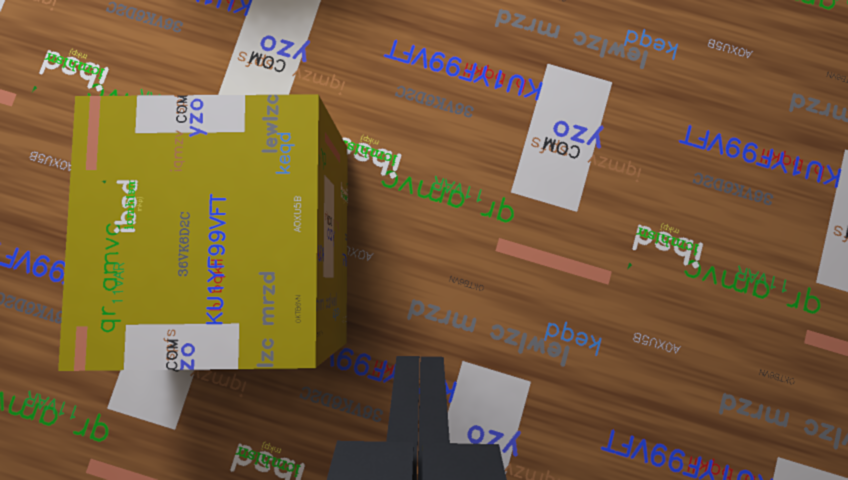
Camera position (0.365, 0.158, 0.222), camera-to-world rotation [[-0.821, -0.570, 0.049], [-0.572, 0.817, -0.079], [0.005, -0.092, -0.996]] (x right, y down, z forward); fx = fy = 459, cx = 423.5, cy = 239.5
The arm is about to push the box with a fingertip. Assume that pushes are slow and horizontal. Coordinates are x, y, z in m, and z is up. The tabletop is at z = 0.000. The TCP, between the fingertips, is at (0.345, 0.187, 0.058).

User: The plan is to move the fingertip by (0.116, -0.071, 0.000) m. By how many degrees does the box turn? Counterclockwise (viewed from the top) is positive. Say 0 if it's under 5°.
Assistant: 18

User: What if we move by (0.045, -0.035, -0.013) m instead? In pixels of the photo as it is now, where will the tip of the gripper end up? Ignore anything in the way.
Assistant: (375, 232)

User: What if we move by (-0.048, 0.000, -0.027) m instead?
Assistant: (517, 439)

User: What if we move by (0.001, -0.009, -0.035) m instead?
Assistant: (429, 347)

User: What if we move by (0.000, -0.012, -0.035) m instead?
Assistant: (434, 342)

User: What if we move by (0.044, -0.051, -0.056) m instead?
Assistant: (405, 215)

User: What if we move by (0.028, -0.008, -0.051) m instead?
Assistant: (380, 310)

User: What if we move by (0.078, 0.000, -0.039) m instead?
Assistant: (274, 260)
